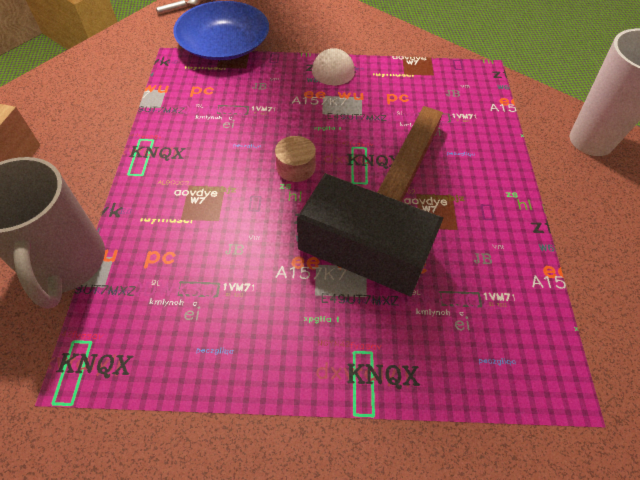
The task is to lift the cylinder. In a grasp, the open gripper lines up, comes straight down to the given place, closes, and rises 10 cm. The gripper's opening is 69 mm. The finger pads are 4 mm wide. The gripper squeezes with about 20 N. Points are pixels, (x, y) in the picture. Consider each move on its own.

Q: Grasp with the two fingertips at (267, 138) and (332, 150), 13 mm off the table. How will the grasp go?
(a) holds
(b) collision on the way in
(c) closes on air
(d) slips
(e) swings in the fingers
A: d

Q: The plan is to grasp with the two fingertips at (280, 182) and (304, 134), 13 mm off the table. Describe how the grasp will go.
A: It's held firmly, and lifts cleanly.

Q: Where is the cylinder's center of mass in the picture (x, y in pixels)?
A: (295, 158)

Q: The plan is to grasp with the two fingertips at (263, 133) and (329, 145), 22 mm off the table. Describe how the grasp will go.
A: It slips out as the fingers close.

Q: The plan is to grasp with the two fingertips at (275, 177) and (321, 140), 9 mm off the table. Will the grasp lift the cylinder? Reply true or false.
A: true

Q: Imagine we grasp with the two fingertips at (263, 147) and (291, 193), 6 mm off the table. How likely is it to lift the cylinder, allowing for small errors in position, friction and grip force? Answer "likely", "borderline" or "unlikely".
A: unlikely

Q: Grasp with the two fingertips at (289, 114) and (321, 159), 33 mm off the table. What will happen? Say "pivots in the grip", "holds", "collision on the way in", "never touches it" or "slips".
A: never touches it

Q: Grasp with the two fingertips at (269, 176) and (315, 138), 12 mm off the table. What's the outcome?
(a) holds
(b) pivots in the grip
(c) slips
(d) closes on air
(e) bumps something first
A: a

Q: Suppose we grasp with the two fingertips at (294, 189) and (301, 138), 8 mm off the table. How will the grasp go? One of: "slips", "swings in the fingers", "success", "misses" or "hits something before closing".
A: success

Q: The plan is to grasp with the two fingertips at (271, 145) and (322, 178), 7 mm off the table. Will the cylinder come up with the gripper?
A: Yes.

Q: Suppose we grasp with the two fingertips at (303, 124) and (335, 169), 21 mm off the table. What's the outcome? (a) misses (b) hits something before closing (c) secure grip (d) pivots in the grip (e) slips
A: a

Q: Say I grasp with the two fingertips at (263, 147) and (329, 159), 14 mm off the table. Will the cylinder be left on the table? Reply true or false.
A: false
